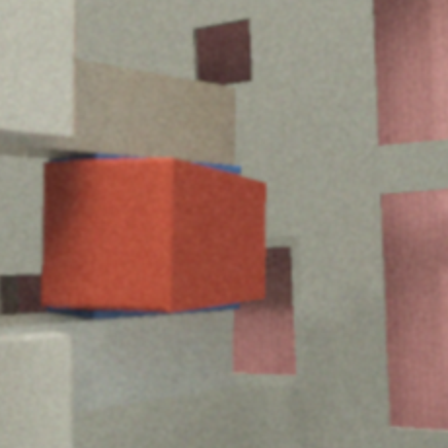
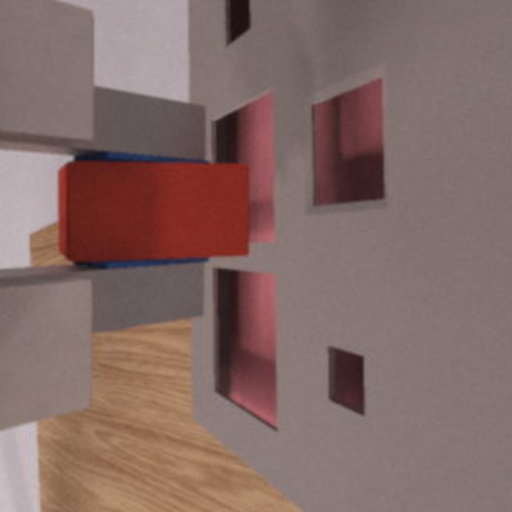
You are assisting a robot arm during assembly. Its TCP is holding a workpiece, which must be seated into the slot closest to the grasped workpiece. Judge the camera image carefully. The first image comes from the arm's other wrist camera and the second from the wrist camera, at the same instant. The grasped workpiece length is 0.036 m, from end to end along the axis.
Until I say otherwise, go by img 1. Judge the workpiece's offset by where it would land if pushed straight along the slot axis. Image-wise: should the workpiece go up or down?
Down
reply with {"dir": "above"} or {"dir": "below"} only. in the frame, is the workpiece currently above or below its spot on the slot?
{"dir": "above"}
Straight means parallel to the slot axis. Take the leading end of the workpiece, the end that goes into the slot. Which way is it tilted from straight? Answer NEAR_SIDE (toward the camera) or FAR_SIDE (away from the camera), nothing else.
FAR_SIDE
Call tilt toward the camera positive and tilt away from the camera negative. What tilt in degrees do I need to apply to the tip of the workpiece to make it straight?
+2.6°
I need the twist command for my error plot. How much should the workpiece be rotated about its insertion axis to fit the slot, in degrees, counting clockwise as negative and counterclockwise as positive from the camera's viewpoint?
3.1°
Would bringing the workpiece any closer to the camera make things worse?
Yes
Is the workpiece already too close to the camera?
Yes
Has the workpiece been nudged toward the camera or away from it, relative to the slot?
Toward it
